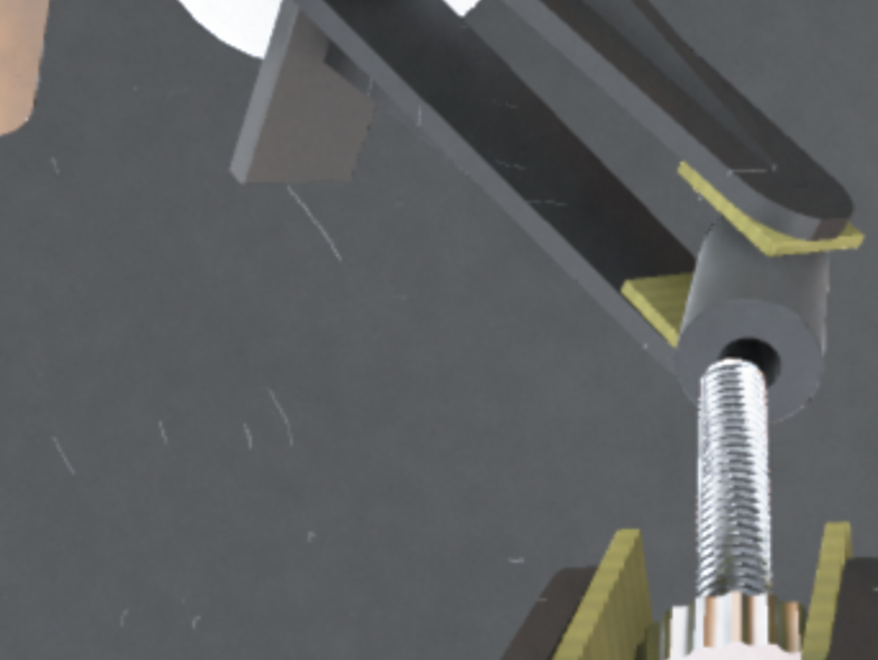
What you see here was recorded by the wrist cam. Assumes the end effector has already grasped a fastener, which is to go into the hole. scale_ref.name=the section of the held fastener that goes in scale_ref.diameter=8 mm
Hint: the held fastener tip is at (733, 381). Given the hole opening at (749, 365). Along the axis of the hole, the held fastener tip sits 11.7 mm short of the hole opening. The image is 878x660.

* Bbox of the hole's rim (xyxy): [717, 337, 781, 392]
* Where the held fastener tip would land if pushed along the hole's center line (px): (740, 333)
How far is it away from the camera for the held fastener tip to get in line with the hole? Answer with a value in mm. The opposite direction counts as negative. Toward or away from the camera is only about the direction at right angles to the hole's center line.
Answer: +4.7
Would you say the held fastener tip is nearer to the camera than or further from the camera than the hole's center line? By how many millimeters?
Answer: 4.7 mm nearer
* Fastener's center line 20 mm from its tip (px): (733, 504)
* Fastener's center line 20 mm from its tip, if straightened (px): (716, 481)
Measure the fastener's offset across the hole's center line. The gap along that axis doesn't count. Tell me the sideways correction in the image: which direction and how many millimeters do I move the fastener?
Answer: Right, 1.8 mm
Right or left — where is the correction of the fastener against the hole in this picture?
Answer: Right
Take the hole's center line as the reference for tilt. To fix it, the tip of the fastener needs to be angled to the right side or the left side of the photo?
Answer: It needs to be angled to the right side.
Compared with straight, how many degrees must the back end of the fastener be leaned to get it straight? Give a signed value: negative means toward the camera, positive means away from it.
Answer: -9°
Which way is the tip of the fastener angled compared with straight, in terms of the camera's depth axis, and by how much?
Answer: Toward the camera, 9°
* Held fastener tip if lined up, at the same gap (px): (742, 414)
